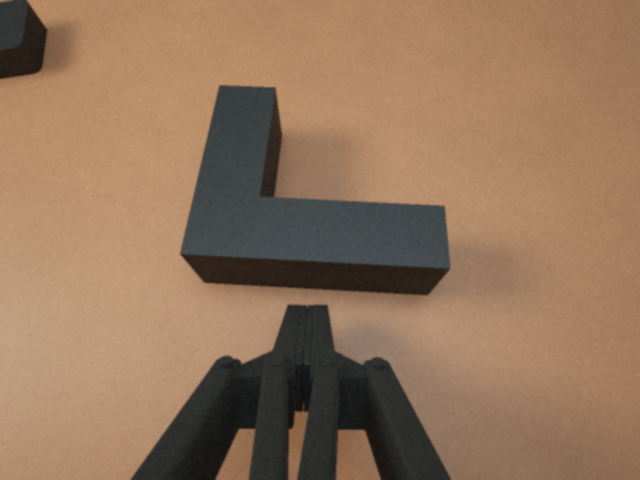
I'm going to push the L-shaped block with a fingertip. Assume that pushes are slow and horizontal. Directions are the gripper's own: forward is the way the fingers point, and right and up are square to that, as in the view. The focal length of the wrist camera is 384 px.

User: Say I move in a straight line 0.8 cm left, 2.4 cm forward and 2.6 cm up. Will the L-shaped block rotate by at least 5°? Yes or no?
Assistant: No

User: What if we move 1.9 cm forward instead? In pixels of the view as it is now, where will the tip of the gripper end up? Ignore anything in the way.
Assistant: (309, 304)

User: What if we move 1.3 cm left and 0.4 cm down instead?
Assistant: (276, 332)

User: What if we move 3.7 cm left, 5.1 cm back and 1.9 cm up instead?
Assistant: (164, 357)

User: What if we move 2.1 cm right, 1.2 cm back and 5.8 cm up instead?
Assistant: (368, 189)
